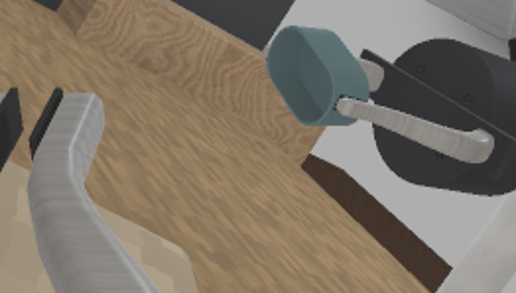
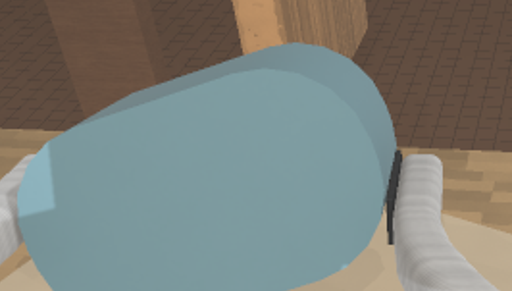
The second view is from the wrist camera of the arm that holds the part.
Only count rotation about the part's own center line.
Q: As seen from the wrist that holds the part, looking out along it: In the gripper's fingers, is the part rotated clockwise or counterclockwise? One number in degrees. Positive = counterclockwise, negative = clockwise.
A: 18.4
